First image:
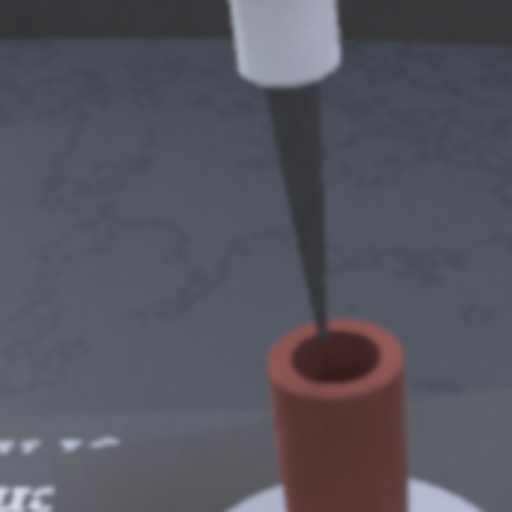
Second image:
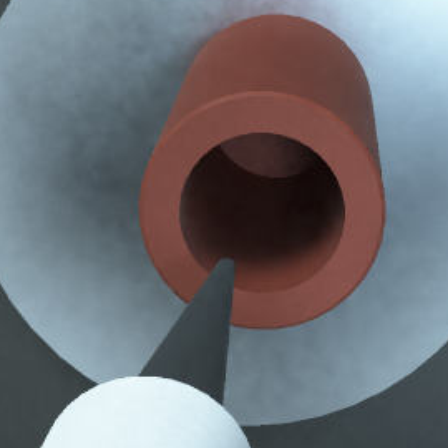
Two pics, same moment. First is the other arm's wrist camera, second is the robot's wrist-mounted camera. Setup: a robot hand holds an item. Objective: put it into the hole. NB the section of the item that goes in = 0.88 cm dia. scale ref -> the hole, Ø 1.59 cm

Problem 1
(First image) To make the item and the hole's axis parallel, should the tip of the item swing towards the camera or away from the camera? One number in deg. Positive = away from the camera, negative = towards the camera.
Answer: -1

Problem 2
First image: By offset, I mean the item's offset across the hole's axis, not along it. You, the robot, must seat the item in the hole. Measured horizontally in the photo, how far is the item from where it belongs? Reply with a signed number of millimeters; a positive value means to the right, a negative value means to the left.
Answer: -1.8 mm

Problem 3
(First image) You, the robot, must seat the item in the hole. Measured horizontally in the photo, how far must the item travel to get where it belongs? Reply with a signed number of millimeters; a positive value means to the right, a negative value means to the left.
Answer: +1.8 mm

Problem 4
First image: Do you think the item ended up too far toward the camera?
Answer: Yes

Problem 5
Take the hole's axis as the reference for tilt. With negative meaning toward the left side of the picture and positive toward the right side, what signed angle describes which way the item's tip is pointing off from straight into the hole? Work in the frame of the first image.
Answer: +3°

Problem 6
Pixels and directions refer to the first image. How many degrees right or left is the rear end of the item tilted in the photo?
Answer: 3° left.
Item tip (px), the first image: (323, 337)
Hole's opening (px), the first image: (335, 356)
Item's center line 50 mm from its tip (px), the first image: (288, 52)
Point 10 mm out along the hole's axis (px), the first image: (332, 307)
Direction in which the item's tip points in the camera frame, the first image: [0.02, 0.80, 0.59]
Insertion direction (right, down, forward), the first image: [-0.02, 0.82, 0.57]
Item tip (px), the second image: (226, 267)
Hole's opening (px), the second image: (262, 213)
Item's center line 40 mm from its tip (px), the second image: (165, 430)
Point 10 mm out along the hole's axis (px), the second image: (258, 242)
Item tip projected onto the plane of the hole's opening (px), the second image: (230, 246)
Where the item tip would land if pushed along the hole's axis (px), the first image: (326, 371)

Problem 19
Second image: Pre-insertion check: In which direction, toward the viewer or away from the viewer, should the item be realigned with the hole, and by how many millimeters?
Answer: Toward the viewer, 3.7 mm

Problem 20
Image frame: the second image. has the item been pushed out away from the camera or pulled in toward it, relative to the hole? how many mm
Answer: pushed out away from the camera, 3.7 mm
